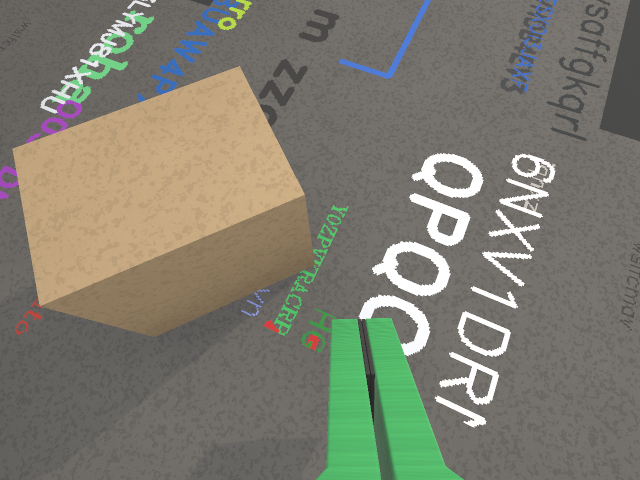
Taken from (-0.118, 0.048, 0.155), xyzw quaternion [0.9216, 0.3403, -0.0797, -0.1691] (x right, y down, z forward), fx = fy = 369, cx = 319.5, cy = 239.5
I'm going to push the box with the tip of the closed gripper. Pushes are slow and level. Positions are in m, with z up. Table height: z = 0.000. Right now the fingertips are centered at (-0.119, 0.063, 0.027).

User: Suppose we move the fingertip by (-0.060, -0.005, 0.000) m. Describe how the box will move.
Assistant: It slides along with almost no turn.

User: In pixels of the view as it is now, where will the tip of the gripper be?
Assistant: (225, 248)

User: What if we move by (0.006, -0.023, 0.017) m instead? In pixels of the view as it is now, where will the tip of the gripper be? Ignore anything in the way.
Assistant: (330, 420)

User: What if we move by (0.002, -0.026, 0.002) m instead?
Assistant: (312, 416)
